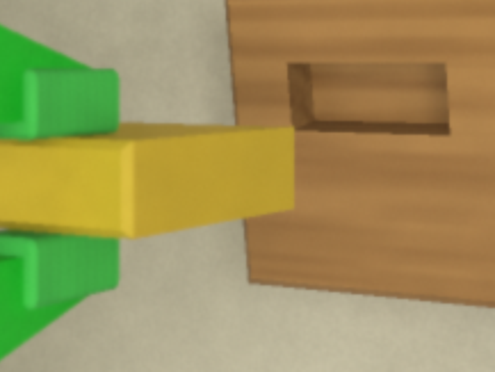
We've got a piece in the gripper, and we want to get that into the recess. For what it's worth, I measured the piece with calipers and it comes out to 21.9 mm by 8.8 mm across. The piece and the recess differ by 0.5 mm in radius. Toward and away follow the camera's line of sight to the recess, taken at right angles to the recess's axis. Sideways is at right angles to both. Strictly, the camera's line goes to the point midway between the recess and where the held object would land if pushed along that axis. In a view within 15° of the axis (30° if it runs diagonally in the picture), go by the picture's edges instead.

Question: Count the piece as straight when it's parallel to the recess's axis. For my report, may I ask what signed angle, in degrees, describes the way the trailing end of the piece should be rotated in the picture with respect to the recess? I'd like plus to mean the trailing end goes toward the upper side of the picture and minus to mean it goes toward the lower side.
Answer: -9°
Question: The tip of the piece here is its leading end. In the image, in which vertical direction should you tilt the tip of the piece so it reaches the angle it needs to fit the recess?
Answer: Up
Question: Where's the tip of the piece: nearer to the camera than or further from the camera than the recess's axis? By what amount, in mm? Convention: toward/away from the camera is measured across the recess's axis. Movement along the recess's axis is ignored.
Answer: further, 2 mm
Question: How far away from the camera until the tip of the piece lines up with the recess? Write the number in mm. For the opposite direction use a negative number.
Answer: -2
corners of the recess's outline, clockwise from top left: (286,62), (445,62), (450,135), (292,130)
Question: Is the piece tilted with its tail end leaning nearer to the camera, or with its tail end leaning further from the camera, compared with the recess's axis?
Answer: nearer
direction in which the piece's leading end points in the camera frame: [0.57, 0.00, 0.82]
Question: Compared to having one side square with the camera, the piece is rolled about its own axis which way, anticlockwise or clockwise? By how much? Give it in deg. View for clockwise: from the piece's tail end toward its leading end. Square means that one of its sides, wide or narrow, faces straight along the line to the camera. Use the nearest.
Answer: clockwise, 8°
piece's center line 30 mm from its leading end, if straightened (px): (54,235)
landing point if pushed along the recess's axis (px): (350,97)
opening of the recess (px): (366,97)
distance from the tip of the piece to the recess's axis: 2 mm
